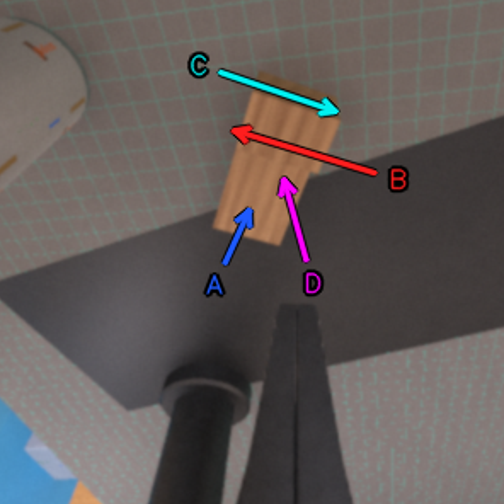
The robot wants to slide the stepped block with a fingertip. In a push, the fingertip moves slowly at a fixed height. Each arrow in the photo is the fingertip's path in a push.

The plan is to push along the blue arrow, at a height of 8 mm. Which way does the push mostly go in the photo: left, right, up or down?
up

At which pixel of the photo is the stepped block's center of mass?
(275, 153)

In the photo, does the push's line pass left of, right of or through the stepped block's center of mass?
Through it

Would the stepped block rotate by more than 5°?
No.
